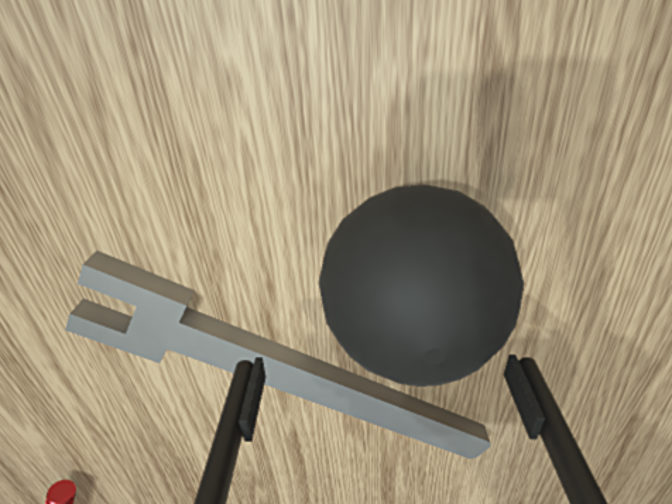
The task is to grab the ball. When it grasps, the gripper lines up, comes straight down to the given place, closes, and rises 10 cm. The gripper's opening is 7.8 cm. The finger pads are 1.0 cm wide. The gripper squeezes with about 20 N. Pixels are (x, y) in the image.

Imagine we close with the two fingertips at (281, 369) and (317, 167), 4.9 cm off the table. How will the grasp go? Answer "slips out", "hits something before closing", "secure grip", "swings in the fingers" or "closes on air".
closes on air
